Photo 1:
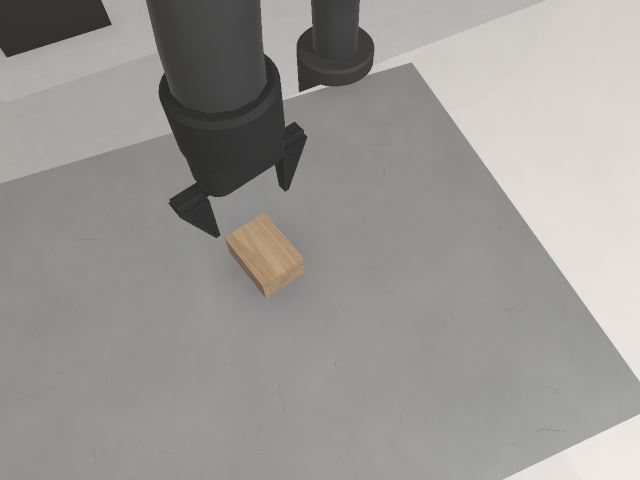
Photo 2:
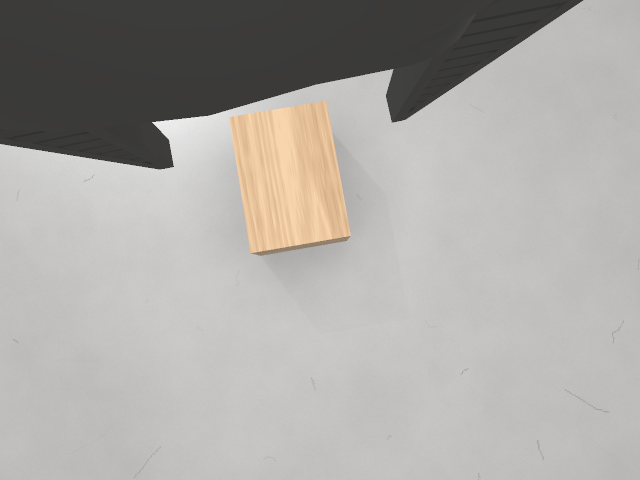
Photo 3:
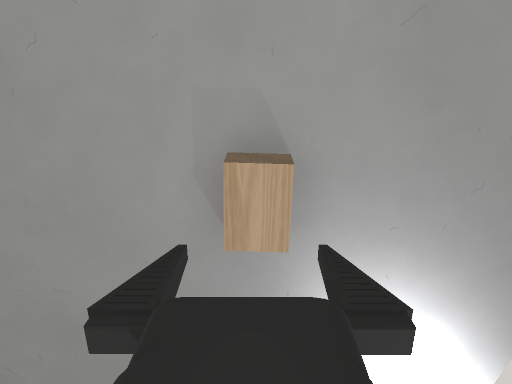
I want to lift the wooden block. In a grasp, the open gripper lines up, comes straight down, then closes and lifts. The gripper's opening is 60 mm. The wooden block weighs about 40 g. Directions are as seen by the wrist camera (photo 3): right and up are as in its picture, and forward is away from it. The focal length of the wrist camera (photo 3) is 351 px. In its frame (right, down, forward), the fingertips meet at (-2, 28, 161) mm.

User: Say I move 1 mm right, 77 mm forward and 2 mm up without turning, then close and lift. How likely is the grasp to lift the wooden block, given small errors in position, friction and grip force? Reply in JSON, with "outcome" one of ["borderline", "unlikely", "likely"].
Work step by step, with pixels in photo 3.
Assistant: Open fingertips: (210, 229) and (299, 229)
Their height above the table: 12 mm
Way in: clear.
The fingers overlap it by 15 mm from their tips.
Width at the pads: 42 mm
Once gripped, the pads press on it head-on.
Weight: about 40 g
Center of mass: (257, 201), 21 mm horizontally from the middle of where it's gripped
The pads can hold that.
Answer: {"outcome": "likely"}

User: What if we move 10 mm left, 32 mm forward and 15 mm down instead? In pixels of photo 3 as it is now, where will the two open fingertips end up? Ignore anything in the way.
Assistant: (180, 268) and (289, 268)

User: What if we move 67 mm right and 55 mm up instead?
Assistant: (332, 131) and (463, 131)

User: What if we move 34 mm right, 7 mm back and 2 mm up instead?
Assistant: (261, 249) and (397, 249)

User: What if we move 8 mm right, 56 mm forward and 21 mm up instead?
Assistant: (217, 202) and (314, 202)

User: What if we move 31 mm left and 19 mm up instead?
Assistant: (119, 211) and (249, 211)
